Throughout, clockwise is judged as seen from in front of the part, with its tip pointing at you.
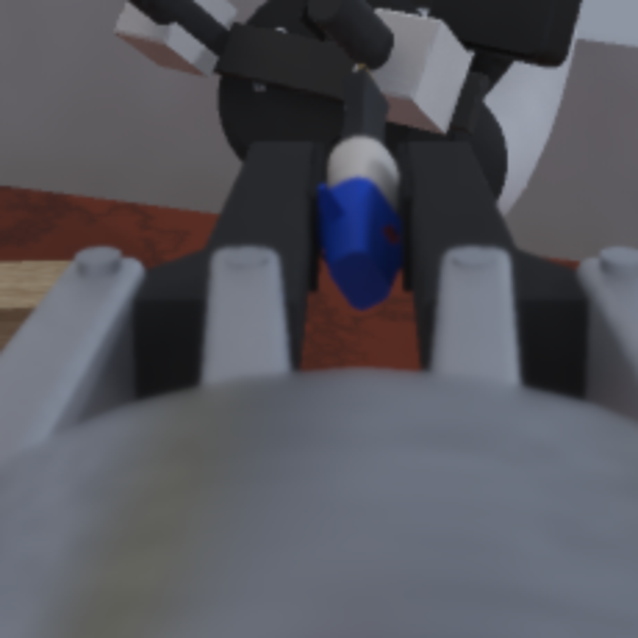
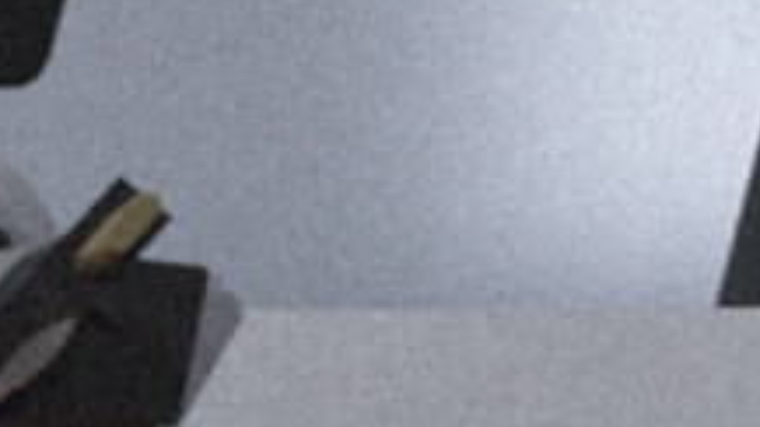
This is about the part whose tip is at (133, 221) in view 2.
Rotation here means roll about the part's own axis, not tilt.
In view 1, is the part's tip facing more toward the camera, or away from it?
away

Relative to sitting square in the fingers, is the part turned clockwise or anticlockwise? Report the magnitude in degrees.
clockwise, 31.5°

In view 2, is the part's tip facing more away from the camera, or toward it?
toward

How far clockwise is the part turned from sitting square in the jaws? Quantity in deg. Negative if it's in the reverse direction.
31.5
